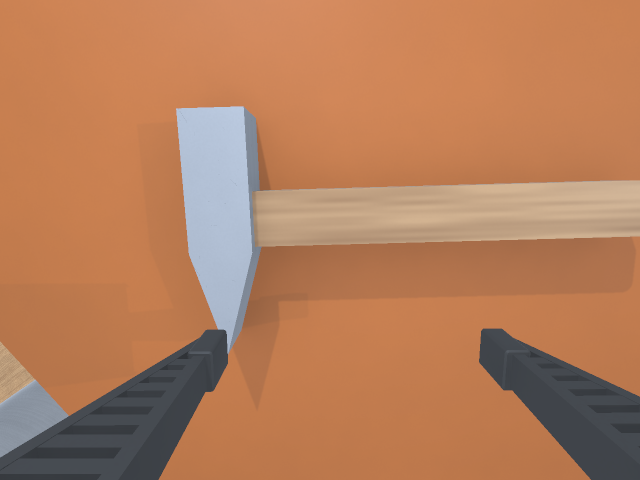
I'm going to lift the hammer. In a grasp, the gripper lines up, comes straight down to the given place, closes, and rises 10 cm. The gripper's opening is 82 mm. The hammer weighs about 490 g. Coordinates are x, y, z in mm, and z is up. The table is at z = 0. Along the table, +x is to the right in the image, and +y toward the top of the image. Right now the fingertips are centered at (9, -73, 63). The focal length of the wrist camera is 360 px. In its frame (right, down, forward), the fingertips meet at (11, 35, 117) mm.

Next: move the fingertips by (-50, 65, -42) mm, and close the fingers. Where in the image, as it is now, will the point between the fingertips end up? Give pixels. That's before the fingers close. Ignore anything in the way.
(225, 152)

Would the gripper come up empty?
No

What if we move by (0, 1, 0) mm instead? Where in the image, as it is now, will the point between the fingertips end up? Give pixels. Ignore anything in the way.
(353, 343)

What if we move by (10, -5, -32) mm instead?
(370, 323)

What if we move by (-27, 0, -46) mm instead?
(285, 300)
